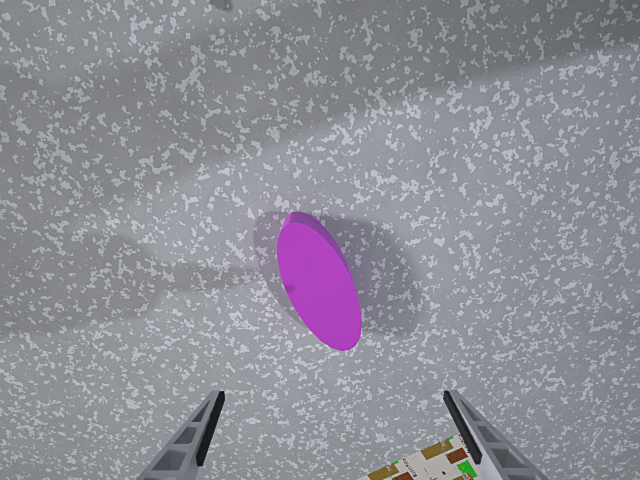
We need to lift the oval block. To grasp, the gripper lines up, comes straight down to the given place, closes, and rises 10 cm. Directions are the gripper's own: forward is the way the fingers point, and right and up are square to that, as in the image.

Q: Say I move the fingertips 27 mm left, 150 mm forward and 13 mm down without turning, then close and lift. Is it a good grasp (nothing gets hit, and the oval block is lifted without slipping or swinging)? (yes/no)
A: no

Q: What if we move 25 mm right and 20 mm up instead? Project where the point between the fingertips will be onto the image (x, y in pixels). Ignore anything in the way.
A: (394, 357)

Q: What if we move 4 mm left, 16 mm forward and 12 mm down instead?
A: (323, 389)
